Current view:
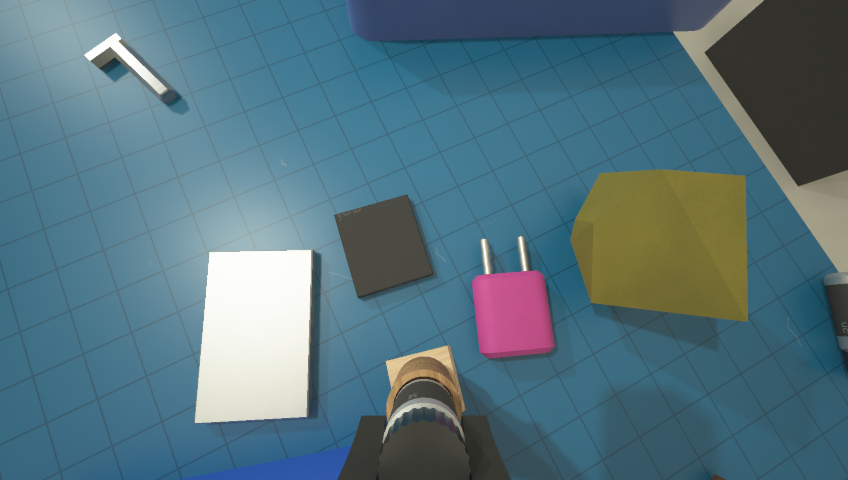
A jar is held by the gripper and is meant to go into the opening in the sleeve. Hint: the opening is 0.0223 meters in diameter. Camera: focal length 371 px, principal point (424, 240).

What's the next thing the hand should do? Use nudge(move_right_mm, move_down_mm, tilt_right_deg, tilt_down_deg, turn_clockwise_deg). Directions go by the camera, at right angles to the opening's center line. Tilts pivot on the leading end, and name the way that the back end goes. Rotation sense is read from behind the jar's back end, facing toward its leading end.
nudge(0.0, 0.1, 0, 0, 0)
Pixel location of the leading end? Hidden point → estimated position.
(423, 409)
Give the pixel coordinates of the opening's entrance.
(423, 409)
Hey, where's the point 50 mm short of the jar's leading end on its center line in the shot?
(424, 466)
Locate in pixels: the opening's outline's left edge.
(392, 409)
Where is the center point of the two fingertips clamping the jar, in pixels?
(423, 428)
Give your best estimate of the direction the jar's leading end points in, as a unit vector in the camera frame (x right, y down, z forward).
[0.00, 0.20, 0.98]
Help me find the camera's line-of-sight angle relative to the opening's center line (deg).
13.2°
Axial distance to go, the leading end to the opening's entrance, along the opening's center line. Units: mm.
Can't tell exactly when looking along the axis: roughly 0 to 9 mm. A look from the side would help.
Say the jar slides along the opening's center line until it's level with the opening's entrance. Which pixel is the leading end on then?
(423, 408)
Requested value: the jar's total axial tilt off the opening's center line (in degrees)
0.0°
